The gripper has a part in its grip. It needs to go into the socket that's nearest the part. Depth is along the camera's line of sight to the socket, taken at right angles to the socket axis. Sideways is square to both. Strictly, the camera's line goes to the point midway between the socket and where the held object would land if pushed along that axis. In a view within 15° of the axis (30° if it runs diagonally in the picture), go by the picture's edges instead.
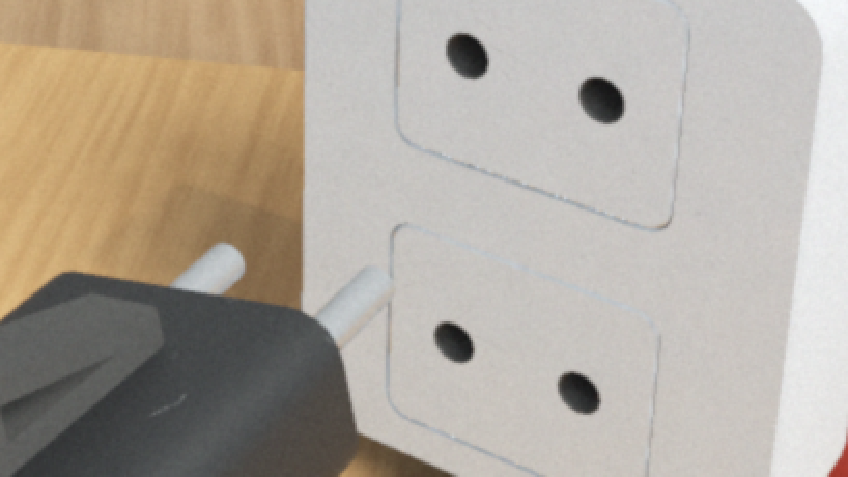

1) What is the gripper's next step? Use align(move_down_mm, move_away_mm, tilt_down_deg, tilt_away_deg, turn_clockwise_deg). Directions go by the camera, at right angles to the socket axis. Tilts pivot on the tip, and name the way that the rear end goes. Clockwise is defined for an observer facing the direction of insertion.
align(0.3, -0.2, -2, 1, 12)
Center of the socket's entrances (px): [533, 77]
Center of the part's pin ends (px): [303, 270]
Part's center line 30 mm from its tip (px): [130, 430]
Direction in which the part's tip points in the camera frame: [0.50, -0.36, 0.79]
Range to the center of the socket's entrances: 26.1 cm
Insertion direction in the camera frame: [0.53, -0.34, 0.78]
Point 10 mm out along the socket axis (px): [492, 112]
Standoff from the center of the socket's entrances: 49.5 mm
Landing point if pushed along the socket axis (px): [531, 77]
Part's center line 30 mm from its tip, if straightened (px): [121, 423]
